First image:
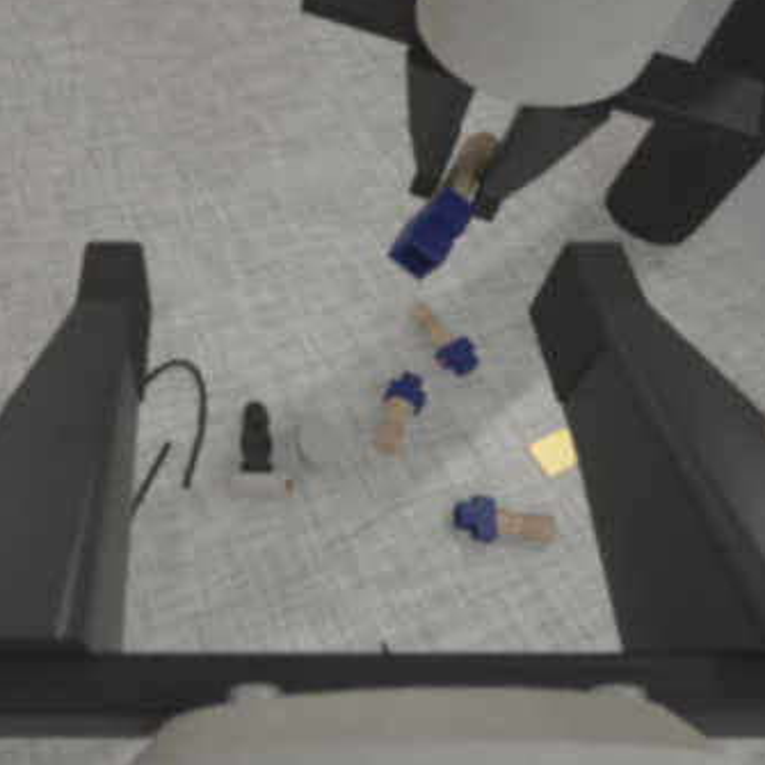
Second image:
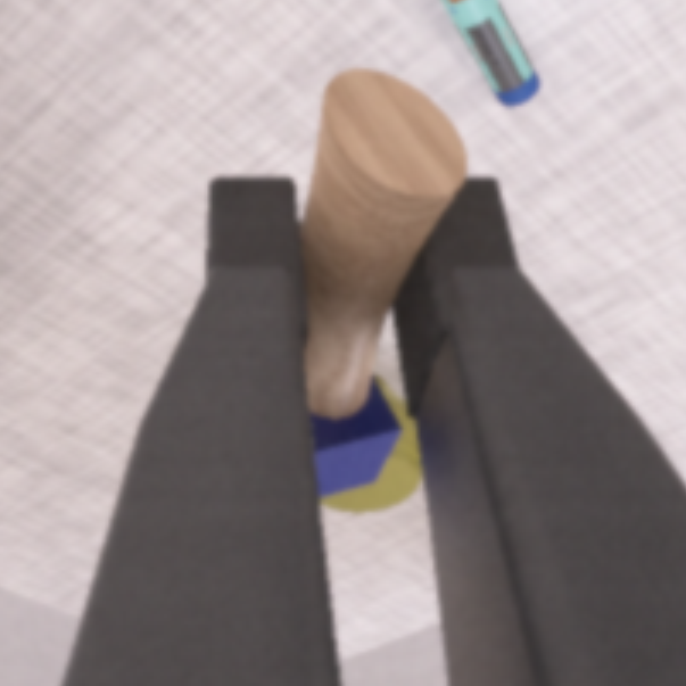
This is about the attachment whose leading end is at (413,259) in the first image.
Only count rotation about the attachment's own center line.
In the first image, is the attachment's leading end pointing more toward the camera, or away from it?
toward
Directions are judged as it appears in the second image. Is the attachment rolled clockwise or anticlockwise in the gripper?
anticlockwise
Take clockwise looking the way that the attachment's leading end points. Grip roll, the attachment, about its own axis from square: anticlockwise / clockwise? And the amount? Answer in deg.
anticlockwise, 20 deg
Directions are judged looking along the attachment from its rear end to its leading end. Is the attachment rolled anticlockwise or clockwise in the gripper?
anticlockwise
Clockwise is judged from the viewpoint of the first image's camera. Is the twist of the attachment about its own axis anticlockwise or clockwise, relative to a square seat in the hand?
clockwise
